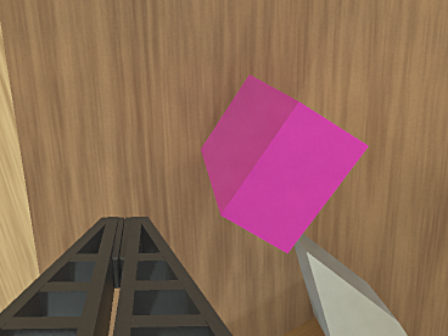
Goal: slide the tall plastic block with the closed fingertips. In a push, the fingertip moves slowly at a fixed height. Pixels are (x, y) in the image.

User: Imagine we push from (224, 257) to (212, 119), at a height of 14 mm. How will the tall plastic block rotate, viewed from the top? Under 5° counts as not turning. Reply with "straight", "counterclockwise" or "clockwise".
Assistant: clockwise
